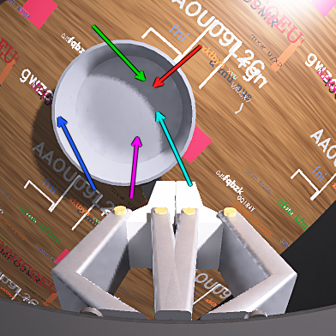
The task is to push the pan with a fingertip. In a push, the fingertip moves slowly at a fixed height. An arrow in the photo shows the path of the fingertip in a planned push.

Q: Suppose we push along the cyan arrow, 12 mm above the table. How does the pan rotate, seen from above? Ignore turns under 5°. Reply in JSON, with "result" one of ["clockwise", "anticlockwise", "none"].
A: {"result": "anticlockwise"}
